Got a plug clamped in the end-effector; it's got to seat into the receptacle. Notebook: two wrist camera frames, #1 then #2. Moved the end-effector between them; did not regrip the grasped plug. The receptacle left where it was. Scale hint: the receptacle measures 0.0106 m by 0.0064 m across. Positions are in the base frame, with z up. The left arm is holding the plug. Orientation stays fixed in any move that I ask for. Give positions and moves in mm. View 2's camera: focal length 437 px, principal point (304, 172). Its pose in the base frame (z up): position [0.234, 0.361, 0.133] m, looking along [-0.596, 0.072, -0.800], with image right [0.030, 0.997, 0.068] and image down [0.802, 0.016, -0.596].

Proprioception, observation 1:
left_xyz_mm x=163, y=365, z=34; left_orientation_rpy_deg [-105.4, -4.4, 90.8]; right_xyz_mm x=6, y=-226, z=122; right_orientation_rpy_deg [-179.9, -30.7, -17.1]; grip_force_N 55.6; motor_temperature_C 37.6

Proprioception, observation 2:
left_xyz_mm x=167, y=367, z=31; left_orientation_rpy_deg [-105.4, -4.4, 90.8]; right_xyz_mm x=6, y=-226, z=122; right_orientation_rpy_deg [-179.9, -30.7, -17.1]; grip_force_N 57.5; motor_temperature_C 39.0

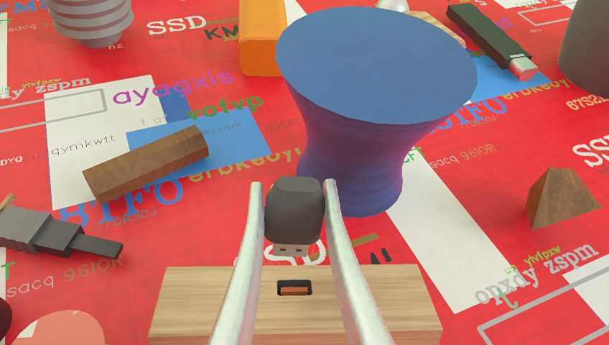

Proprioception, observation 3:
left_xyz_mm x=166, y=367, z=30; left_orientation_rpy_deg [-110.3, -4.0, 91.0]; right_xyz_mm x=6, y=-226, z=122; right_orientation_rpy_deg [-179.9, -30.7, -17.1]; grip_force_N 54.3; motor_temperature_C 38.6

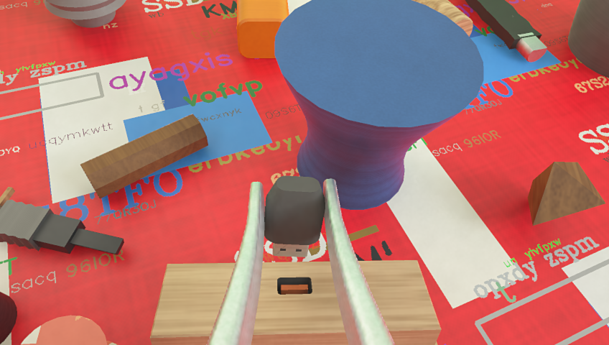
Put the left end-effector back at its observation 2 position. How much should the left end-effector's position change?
x=1, y=0, z=1
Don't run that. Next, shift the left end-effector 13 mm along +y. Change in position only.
x=0, y=13, z=0
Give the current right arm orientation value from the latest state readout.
[-179.9, -30.7, -17.1]
